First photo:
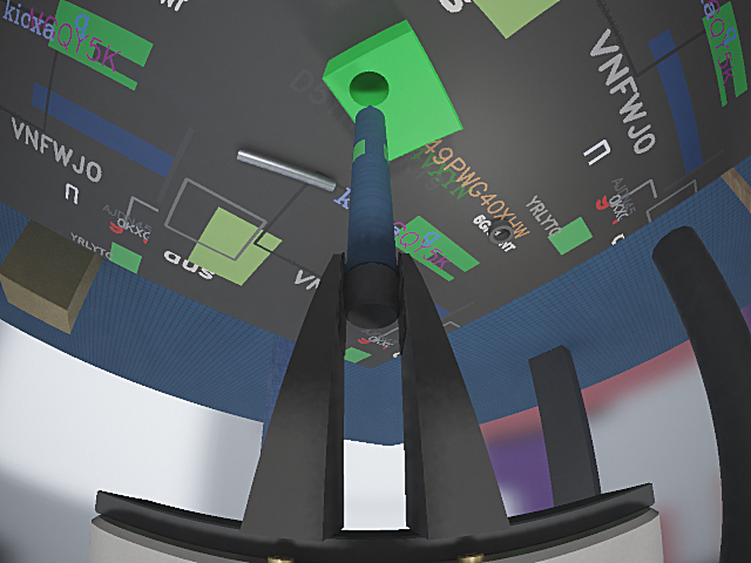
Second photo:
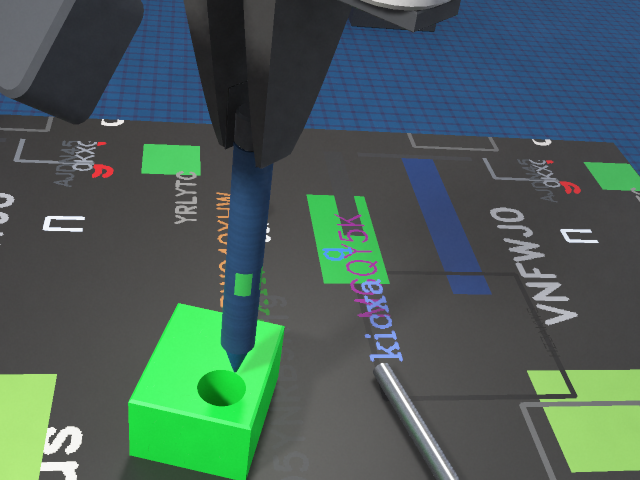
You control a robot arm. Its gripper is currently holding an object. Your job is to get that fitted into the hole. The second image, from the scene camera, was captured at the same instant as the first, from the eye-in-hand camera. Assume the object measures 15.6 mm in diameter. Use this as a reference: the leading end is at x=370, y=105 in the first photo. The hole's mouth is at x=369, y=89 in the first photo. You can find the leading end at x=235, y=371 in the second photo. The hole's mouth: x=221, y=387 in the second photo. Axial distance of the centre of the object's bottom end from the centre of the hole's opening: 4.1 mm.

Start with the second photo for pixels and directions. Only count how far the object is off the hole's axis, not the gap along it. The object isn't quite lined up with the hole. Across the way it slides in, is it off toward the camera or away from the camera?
away
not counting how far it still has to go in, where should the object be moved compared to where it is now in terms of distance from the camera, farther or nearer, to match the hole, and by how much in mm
nearer, 7 mm
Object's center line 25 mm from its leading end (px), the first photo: x=370, y=125
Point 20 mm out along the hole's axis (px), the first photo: x=369, y=102
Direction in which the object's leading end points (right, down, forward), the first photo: [-0.02, -0.80, 0.61]
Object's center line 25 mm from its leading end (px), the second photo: x=238, y=332
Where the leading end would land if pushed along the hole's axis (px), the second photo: x=234, y=377
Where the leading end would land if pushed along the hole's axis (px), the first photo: x=370, y=103
